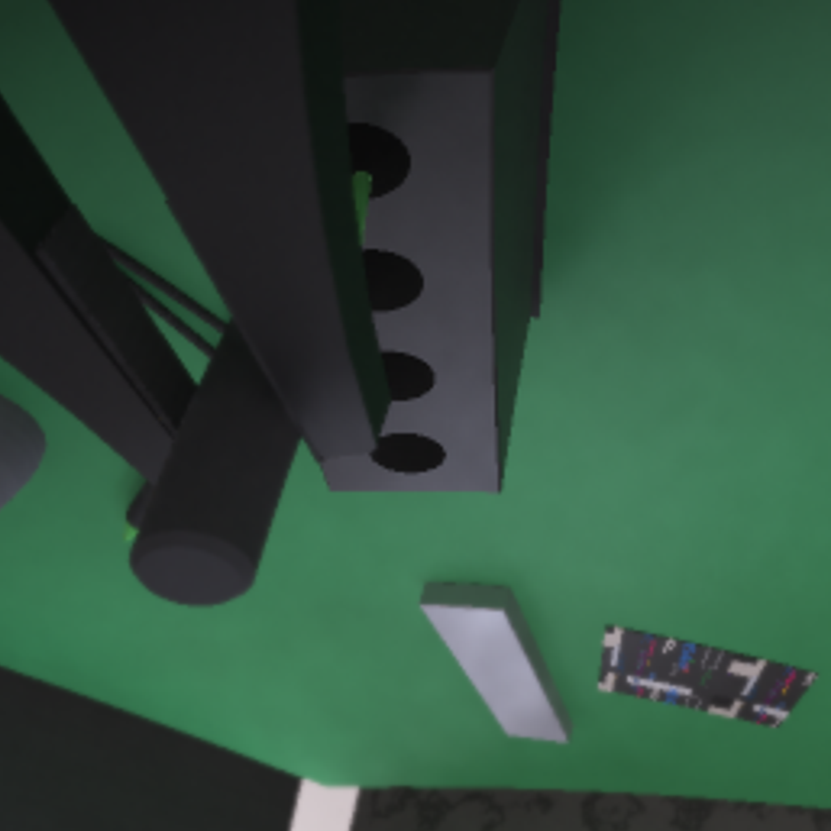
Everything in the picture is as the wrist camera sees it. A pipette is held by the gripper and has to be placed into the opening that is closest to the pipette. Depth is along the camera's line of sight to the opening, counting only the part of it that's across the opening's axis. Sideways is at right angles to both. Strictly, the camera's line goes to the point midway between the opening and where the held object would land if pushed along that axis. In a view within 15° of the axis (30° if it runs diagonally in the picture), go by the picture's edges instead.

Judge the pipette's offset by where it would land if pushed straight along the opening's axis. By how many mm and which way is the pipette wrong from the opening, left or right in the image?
2 mm right
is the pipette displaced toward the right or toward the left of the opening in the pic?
toward the right
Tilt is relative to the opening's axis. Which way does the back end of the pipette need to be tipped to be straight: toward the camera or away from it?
The back end needs to be tipped away from the camera.
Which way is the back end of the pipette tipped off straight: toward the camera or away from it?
The back end is tipped toward the camera.
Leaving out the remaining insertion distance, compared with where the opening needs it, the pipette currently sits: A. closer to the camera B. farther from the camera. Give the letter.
B
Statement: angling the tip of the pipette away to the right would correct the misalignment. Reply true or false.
false
